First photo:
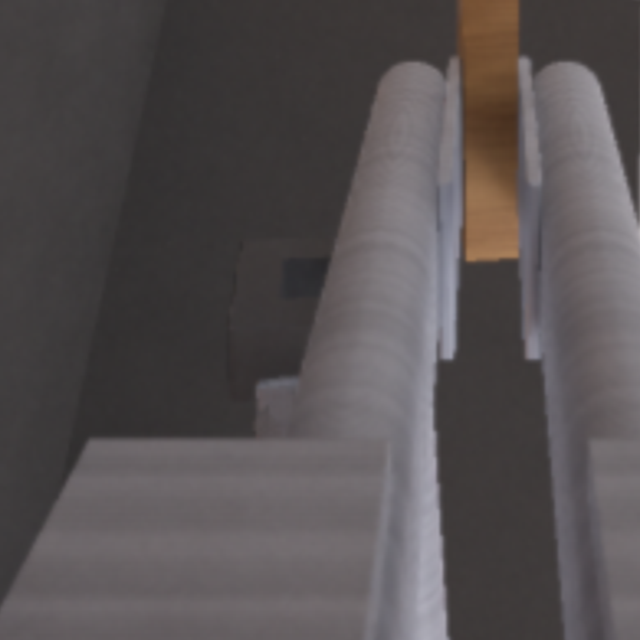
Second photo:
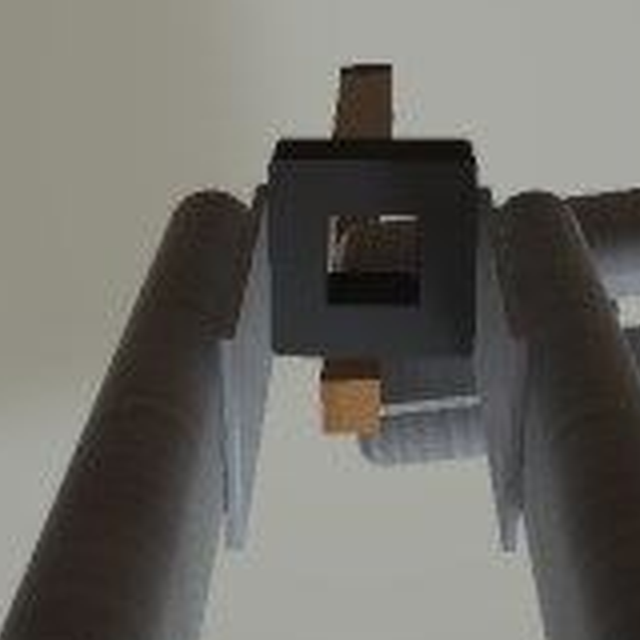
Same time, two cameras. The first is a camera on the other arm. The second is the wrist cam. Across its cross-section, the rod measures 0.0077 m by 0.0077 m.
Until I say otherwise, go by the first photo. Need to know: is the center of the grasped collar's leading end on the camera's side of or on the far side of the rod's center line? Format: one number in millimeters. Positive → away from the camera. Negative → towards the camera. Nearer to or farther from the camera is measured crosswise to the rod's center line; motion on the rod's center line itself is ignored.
-5
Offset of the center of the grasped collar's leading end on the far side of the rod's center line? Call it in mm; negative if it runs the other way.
-5
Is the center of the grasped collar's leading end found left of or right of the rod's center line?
left
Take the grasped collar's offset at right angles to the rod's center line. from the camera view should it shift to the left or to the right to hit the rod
to the right
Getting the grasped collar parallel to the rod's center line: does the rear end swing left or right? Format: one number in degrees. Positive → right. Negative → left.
2.5
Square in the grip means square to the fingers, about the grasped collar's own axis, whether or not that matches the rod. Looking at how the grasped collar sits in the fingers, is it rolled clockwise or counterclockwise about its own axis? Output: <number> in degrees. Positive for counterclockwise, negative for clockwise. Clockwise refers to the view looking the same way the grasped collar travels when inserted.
0.0
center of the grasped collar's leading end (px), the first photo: (320, 276)
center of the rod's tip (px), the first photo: (489, 246)
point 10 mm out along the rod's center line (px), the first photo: (489, 305)
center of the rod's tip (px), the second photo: (350, 407)
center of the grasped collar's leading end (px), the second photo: (374, 231)
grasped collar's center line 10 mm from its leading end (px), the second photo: (372, 258)
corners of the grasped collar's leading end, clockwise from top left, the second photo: (276, 136), (473, 138), (469, 322), (279, 320)
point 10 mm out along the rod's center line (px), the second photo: (348, 447)
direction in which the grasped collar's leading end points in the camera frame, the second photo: [0.03, -0.23, 0.97]
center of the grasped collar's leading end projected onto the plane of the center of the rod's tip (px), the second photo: (374, 229)
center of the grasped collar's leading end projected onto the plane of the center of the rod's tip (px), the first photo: (320, 271)
